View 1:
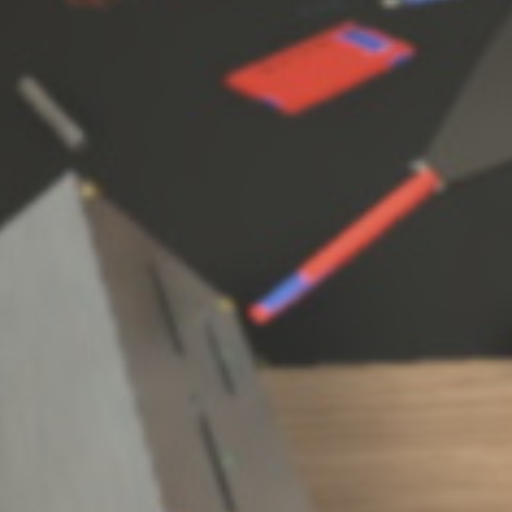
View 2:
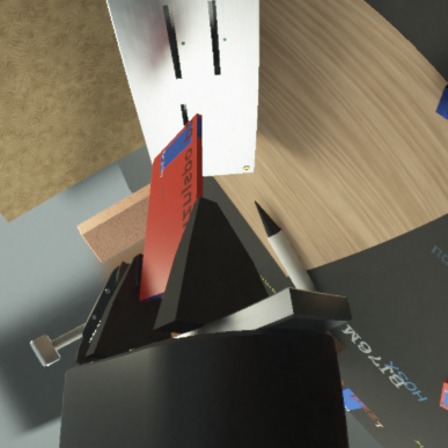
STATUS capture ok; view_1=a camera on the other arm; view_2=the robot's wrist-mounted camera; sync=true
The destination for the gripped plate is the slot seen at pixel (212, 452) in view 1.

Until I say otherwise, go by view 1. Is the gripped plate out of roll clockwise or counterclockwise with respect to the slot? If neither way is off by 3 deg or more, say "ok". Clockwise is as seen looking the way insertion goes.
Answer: Clockwise
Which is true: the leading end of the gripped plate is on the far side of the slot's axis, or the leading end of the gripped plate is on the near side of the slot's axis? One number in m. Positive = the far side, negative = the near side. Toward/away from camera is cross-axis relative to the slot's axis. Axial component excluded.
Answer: 0.016
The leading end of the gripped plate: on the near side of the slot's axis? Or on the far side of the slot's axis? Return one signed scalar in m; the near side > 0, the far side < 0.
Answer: -0.016
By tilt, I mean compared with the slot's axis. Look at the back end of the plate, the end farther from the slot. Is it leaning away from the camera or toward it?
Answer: Toward it
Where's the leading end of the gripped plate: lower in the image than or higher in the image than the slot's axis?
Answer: Higher
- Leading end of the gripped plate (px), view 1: [278, 302]
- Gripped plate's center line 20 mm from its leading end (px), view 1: [342, 251]
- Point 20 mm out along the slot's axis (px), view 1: [280, 396]
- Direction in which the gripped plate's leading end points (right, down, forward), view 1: [-0.78, 0.62, 0.09]
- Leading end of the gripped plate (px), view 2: [175, 138]
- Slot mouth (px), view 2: [187, 130]
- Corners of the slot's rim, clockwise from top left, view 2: [179, 103], [186, 103], [193, 154], [187, 154]
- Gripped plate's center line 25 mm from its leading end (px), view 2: [173, 181]
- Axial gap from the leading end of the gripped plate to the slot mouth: 0.030 m
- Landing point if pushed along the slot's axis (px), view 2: [176, 100]
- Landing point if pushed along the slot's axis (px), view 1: [182, 381]
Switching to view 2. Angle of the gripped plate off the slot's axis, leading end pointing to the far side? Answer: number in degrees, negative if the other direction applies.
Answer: -4.6
